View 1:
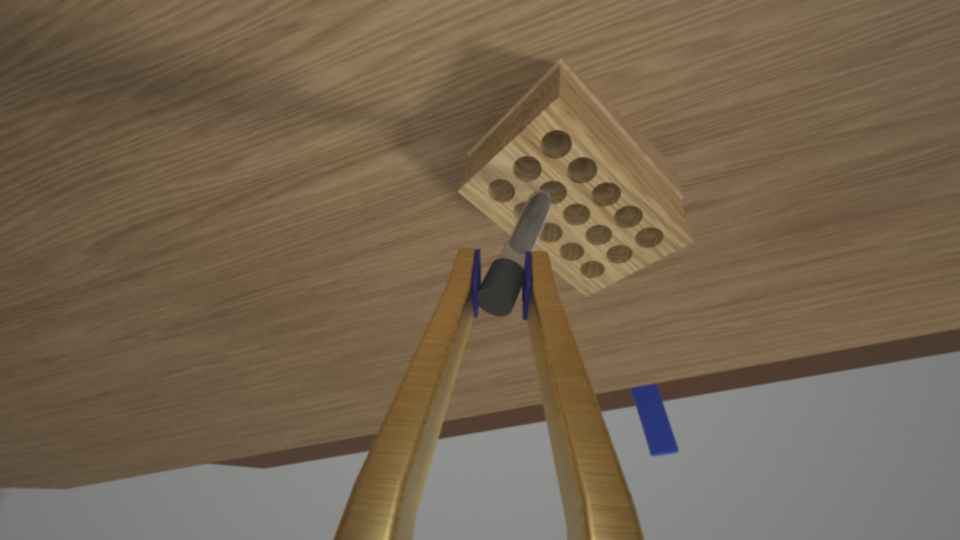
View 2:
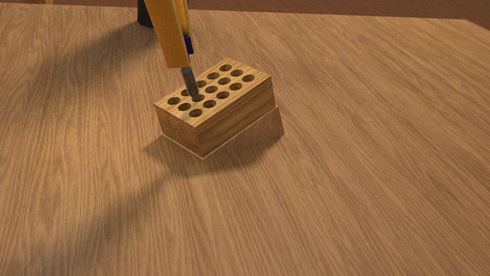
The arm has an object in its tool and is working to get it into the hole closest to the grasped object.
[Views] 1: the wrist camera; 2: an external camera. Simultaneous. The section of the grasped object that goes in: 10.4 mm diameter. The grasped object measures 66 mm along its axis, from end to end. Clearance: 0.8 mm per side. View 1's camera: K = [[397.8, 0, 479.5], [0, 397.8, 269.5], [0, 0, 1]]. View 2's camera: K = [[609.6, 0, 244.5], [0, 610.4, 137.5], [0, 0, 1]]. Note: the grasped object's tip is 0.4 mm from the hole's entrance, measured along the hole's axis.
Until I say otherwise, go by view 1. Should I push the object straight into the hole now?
Not yet. Swing the object's tail end 12 degrees right, pivoting on its tip. Move the object 0.30 cm right and 0.12 cm away from the camera. Then guide it straight in.
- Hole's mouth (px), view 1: (552,192)
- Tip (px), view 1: (545,190)
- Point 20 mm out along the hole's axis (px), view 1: (550,221)
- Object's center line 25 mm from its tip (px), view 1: (529,225)
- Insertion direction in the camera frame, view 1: [0.16, -0.70, 0.70]
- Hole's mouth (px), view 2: (198,98)
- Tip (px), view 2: (196,99)
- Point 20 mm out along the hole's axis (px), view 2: (193,79)
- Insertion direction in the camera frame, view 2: [0.16, 0.77, 0.62]
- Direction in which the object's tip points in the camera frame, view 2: [0.17, 0.63, 0.76]
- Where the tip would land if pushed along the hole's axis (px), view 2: (196,100)
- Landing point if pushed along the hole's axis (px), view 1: (545,190)
